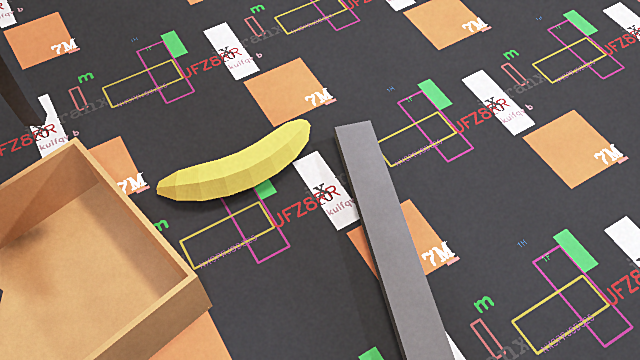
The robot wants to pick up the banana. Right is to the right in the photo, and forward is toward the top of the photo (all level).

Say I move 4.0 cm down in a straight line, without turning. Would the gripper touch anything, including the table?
No.
